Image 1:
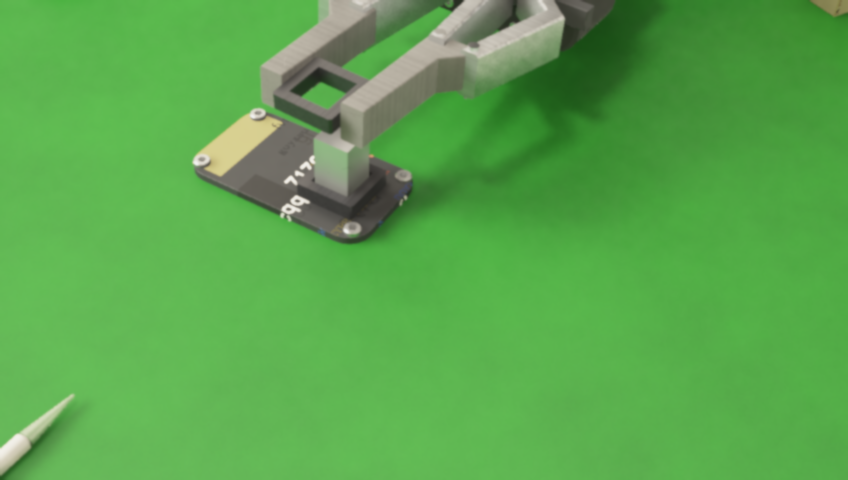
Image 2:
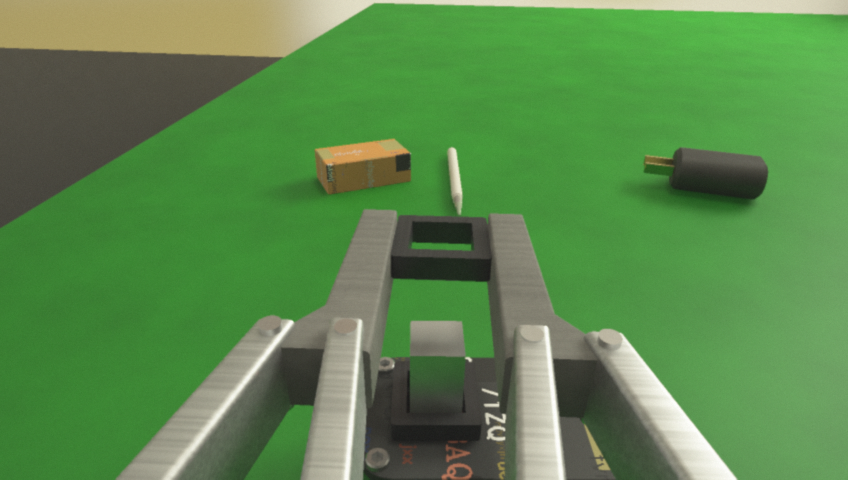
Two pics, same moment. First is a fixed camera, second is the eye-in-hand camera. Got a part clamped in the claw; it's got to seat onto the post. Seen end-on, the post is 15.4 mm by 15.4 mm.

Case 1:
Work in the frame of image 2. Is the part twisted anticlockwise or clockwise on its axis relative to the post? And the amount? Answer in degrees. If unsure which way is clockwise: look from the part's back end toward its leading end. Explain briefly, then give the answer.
Across its leading end, its midline runs from (394, 255) to (487, 258)
Matched to the post, that would run from (394, 257) to (487, 257)
So it's rolled about 3° clockwise
So: 3° clockwise
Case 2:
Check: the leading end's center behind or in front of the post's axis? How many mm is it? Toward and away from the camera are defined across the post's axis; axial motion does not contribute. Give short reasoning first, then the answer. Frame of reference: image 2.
Image 2: leading end at (441, 257), post at (437, 337)
Image 1: leading end at (324, 102), post at (341, 135)
Let g be the gap along the axis, d the offset away from image 2's camera, and s the offset to the right in image 2
s ≈ 0.4 mm
In image 2 it looks 22.6 mm out along the axis: 0.76 g + 0.64 d = 22.6
In image 1 it looks 11.6 mm out along the axis: 0.79 g - 0.49 d + 0.37 s = 11.6
Solving: g = 21.0 mm, d = 10.4 mm
So: 10.4 mm behind
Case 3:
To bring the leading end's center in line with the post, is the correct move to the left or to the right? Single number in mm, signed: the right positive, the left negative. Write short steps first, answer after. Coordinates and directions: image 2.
Leading end at (441, 257), post at (437, 337)
Gap along the axis ≈ 21.0 mm
Pushed straight on, it lands at (439, 316)
Its miss has a component of 1.3 px to the right
Scale that way ≈ 3.38 px/mm
Offset = 1.3 / 3.38 = 0.4 mm
So: -0.4
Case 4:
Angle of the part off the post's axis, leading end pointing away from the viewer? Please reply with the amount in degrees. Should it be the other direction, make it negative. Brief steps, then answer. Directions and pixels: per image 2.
If it were straight, the part would be seen about 58° from end-on
It's seen about 62° from end-on
Its back end leans 62 - 58 = 4° away from the viewer, so its leading end points toward the viewer
So: -4
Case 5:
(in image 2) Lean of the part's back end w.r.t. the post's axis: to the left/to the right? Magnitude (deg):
0°
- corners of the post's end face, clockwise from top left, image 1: (313, 138), (336, 117), (369, 131), (347, 152)
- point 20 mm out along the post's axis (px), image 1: (341, 92)
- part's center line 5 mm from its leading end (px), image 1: (323, 92)
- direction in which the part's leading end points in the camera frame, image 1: [-0.02, 0.69, 0.72]
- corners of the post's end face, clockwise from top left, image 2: (410, 320), (461, 321), (465, 356), (409, 356)
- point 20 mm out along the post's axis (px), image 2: (438, 280)
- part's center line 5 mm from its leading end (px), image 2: (441, 241)
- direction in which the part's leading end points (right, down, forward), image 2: [-0.01, 0.89, 0.45]
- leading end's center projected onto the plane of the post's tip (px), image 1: (324, 147)
